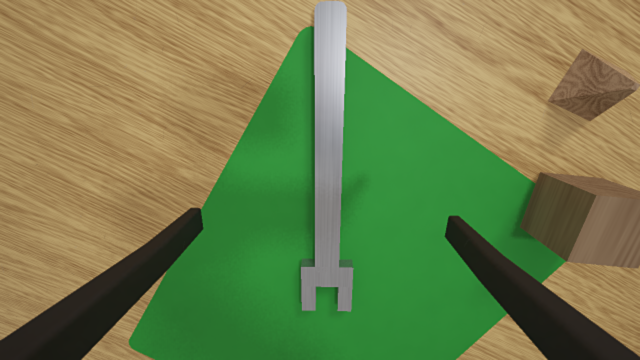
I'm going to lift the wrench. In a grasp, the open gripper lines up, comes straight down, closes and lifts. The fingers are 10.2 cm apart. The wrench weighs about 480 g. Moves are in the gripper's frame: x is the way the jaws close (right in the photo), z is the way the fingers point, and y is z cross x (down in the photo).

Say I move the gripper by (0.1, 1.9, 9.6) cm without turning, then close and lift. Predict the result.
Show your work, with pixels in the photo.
Open fingertips: (260, 183) and (393, 187)
Their height above the table: 0.6 cm
Way in: clear.
The fingers overlap it by 0.6 cm from their tips.
Width at the pads: 1.9 cm
Once gripped, the pads press on it head-on.
Weight: about 480 g
Center of mass: (328, 195), 0.8 cm horizontally from the middle of where it's gripped
The pads can hold that.
Answer: It's held firmly, and lifts cleanly.

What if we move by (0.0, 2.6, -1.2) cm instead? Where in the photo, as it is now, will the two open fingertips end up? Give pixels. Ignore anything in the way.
(196, 289) and (447, 298)

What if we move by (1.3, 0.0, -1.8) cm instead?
(215, 243) and (503, 253)

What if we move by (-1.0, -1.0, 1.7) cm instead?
(194, 183) and (413, 189)

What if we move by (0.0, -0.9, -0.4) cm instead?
(196, 202) and (454, 210)
